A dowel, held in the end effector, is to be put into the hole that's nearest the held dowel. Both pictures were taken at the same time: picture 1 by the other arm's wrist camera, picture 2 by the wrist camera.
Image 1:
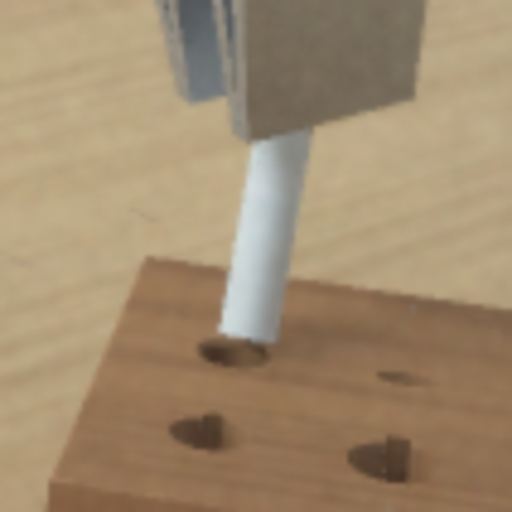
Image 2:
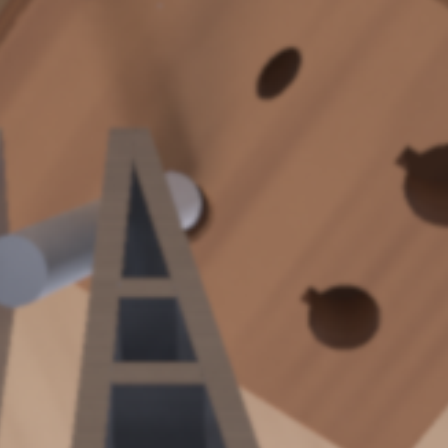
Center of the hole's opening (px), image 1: (233, 353)
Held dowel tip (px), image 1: (247, 338)
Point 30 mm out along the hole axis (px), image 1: (266, 37)
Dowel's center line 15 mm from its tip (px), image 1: (276, 175)
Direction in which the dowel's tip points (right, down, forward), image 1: [-0.19, 0.96, -0.20]
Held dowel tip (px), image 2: (172, 201)
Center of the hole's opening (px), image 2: (175, 211)
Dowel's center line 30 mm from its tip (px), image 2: (45, 257)
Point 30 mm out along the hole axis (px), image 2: (163, 371)
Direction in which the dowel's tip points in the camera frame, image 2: [0.29, -0.08, 0.95]
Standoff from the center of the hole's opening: 1.2 mm
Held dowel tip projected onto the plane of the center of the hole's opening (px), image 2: (172, 196)
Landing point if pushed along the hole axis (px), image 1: (246, 350)

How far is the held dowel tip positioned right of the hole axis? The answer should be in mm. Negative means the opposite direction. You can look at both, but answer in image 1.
+1.1

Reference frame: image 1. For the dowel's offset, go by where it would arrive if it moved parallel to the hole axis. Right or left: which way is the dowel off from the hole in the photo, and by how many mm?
Right, 1.1 mm

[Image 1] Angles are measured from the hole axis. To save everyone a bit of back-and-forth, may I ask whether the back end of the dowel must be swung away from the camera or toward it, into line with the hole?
Toward

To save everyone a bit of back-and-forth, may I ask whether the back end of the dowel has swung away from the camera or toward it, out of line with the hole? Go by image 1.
Away

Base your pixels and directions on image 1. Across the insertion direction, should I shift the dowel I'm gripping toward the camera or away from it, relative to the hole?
I should shift it toward the camera.

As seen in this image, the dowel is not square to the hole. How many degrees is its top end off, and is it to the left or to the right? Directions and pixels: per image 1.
4 degrees, to the right

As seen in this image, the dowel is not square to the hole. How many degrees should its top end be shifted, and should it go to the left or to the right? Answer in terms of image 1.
4 degrees, to the left

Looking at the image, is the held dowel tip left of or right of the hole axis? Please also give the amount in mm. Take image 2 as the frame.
Left, 0.4 mm
